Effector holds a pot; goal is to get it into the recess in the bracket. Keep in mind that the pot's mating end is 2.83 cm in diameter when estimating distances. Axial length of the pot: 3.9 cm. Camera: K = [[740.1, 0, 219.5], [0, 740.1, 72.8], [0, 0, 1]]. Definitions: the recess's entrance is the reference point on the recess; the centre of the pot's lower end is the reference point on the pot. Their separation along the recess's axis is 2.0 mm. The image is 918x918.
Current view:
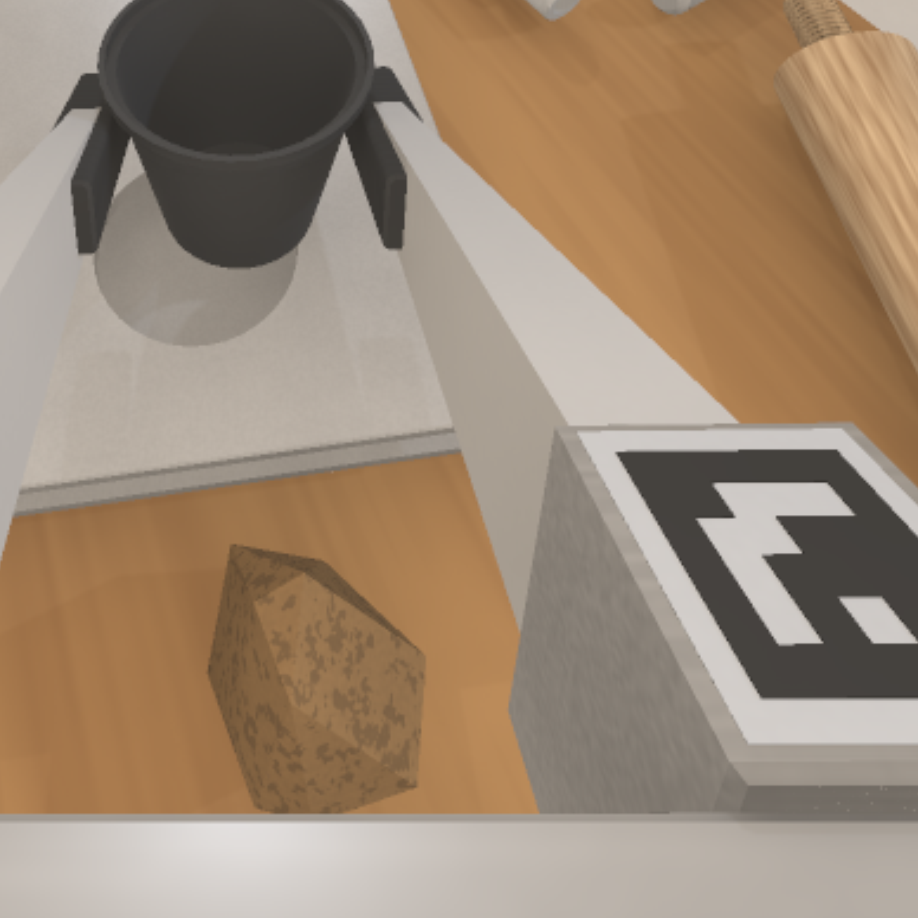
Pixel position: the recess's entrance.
[195, 243]
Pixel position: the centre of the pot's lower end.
[238, 200]
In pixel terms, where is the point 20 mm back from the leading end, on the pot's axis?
[236, 132]
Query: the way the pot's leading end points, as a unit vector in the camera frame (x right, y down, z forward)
[0.03, 0.70, 0.72]
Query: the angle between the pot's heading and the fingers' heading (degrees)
64°
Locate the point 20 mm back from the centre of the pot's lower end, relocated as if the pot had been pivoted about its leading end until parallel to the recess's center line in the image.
[234, 139]
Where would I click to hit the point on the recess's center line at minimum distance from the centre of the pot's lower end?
[194, 238]
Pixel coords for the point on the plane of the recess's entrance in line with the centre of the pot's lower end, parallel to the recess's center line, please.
[238, 205]
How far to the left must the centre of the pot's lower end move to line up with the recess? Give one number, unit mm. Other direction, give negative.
8.8
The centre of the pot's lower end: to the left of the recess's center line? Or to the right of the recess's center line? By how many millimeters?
Right, 8.8 mm
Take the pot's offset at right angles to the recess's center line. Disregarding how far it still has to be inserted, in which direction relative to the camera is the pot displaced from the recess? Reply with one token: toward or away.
away
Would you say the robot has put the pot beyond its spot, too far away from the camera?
Yes
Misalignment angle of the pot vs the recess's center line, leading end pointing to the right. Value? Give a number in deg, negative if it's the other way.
-1
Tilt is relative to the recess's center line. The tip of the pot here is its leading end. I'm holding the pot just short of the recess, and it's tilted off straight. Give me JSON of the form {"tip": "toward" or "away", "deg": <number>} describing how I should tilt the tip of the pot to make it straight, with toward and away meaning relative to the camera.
{"tip": "away", "deg": 4}
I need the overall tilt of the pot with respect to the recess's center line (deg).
5°
